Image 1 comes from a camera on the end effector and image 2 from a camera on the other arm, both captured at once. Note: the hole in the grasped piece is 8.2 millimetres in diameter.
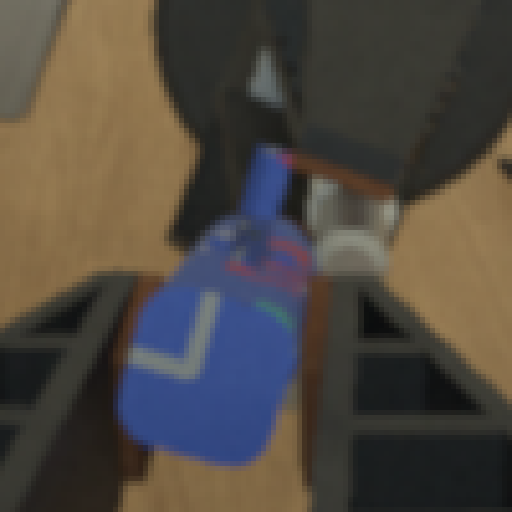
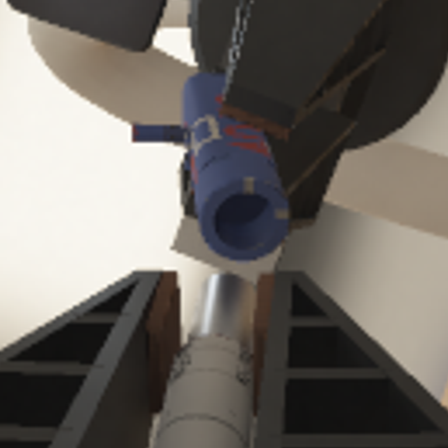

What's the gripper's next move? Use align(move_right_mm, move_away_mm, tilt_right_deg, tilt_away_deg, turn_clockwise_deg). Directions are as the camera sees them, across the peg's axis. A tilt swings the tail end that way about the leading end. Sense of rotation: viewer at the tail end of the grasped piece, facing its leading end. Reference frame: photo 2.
align(-0.7, 8.7, 10, 2, 0)
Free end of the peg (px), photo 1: [349, 270]
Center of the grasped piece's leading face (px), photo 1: [255, 276]
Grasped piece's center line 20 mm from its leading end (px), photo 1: [239, 308]
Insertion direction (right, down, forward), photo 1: [0.01, -0.09, 1.00]
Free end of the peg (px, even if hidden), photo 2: [227, 295]
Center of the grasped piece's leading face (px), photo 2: [245, 221]
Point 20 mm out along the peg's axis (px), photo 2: [237, 238]
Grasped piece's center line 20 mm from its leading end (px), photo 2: [230, 165]
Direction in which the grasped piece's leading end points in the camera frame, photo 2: [0.16, 0.27, -0.95]
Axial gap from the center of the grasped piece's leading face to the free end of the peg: 4.9 mm
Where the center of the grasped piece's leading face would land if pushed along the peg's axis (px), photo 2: [243, 234]
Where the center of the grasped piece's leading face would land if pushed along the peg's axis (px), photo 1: [258, 261]

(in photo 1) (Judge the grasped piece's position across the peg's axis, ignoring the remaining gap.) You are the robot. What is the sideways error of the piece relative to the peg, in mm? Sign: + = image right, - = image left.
-8.7 mm

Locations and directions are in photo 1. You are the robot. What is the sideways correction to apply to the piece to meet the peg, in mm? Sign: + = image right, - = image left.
+8.7 mm
